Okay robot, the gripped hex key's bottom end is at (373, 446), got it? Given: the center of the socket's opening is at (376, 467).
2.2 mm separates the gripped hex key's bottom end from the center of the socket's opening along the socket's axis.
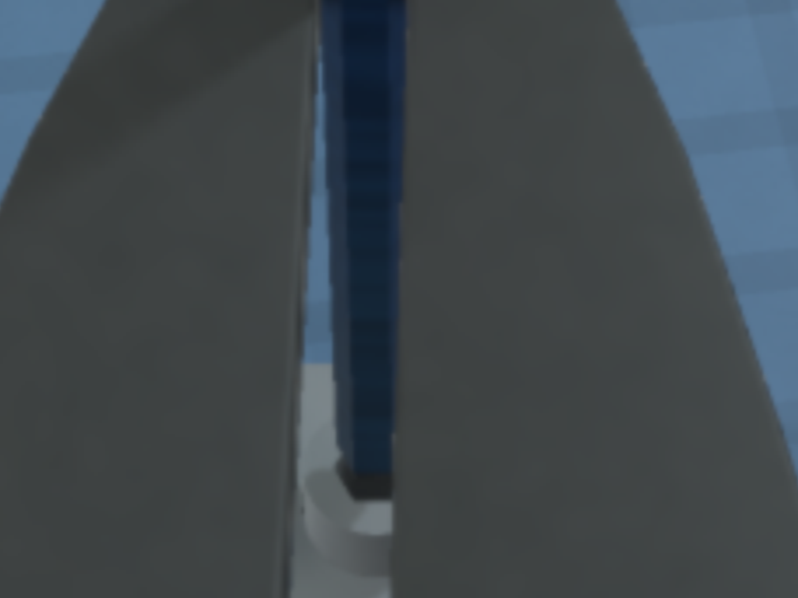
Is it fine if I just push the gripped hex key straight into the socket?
Yes. It's lined up and straight, so slide it straight in.
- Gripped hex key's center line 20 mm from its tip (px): (370, 228)
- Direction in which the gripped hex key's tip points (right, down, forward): [0.00, 0.63, 0.78]
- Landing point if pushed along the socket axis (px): (373, 467)
